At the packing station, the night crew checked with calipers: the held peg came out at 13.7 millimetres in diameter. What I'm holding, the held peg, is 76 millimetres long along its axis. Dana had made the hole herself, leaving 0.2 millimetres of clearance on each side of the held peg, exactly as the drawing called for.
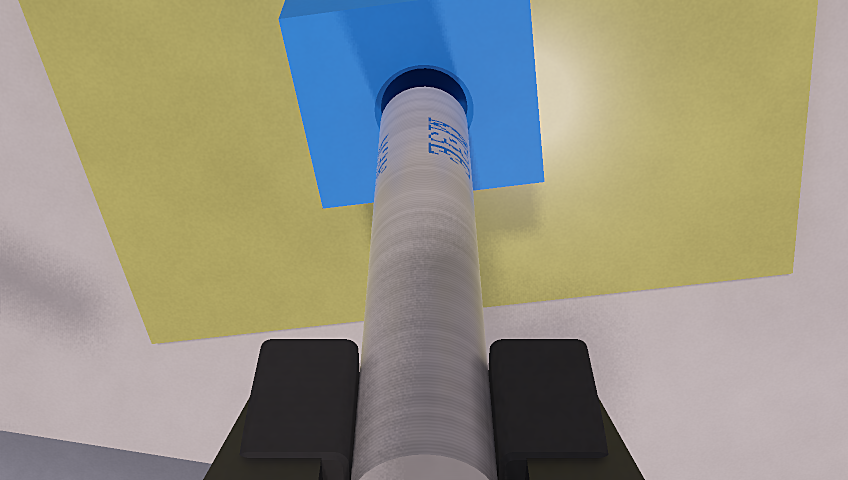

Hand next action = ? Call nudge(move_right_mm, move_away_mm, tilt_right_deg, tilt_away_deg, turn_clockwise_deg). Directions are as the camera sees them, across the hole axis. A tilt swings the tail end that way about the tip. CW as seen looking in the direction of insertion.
nudge(0.0, -0.1, 0, 0, 0)
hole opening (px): (424, 111)
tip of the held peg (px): (423, 126)
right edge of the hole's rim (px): (467, 111)
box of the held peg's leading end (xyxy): [380, 86, 467, 164]
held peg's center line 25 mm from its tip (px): (423, 210)
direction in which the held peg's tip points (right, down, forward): [0.00, -0.55, 0.83]
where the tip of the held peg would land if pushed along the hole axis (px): (423, 111)
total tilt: 0°
